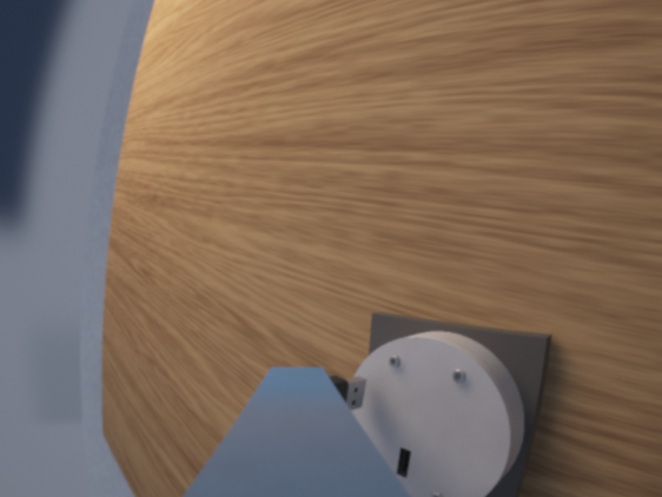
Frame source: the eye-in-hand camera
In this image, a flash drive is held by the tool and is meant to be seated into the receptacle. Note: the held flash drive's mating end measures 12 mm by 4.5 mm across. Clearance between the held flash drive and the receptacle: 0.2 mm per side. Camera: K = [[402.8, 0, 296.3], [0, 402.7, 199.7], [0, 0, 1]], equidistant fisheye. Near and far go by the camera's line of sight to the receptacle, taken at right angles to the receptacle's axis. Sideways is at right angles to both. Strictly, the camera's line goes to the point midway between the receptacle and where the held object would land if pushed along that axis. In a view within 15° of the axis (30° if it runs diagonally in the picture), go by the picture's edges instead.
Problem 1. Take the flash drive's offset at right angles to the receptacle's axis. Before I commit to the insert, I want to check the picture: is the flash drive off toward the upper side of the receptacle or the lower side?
It's off toward the upper side in the picture.

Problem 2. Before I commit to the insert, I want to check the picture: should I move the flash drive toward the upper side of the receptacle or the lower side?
Move it toward the lower side in the picture.

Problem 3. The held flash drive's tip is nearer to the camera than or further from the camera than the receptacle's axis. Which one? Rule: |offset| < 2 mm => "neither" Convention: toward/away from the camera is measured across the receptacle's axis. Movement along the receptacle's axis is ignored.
neither

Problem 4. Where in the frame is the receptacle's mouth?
(403, 462)

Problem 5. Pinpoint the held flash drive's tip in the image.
(360, 391)

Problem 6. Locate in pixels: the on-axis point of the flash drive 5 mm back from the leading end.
(351, 394)

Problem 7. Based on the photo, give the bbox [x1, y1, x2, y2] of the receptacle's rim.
[396, 447, 411, 478]

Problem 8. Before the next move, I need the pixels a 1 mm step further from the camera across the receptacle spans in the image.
2.0

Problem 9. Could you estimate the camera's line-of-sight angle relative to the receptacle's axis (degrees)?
42

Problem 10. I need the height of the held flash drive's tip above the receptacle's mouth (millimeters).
4

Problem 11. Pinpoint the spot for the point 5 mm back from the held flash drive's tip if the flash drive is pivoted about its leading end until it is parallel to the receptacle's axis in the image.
(351, 394)

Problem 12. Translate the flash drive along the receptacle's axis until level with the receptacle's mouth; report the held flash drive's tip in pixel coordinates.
(367, 389)
